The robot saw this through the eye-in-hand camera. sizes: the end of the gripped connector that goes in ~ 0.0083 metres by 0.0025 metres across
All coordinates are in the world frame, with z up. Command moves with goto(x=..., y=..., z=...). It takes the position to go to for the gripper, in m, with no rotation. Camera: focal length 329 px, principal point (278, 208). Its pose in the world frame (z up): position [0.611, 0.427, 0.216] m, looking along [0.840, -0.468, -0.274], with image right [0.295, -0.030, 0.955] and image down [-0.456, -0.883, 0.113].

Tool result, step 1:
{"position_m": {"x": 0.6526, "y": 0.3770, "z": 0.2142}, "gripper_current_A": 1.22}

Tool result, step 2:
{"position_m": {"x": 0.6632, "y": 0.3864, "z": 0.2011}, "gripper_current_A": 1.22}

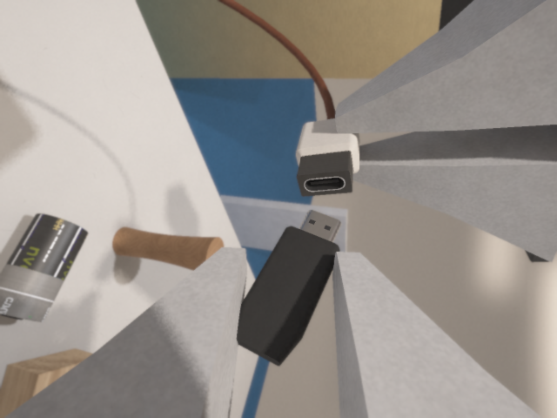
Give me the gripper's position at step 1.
{"x": 0.6526, "y": 0.3770, "z": 0.2142}
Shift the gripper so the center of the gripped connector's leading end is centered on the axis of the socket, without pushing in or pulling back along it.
goto(x=0.6619, y=0.3913, z=0.2005)
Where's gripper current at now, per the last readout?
1.22 A
